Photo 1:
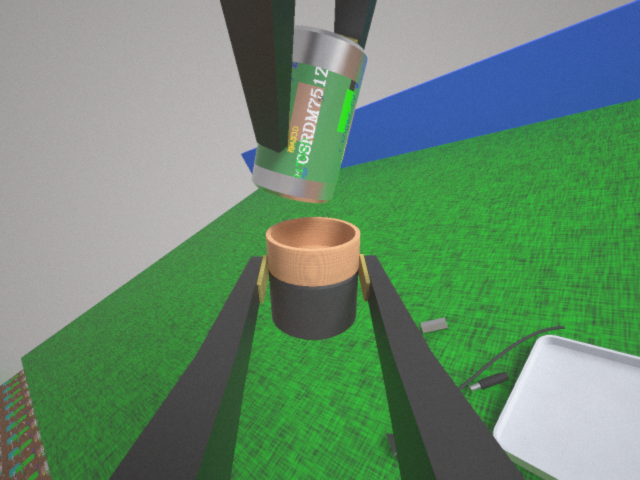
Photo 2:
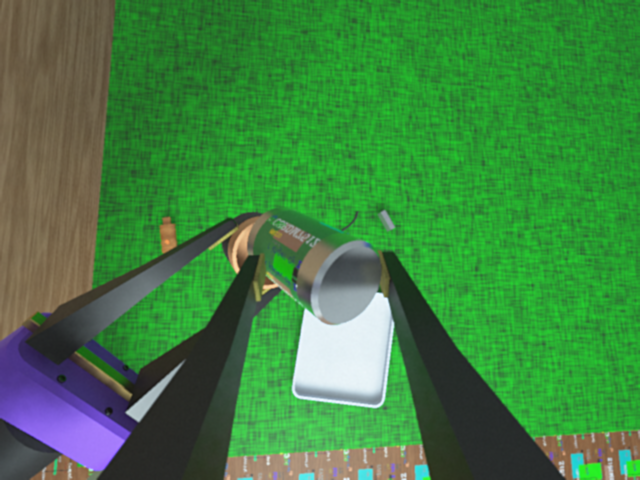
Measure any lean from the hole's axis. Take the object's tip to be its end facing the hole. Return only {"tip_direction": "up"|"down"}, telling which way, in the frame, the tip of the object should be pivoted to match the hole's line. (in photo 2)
{"tip_direction": "down"}
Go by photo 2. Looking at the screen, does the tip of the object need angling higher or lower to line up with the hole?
Lower
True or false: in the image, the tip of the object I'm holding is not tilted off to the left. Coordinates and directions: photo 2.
False
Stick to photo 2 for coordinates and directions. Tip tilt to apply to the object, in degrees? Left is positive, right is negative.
-12°
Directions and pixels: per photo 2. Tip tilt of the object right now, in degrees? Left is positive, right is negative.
+12°
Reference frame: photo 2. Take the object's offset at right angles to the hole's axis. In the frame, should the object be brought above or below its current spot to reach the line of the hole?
Below
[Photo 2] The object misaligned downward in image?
No
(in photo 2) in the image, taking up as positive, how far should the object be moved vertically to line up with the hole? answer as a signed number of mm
-13 mm
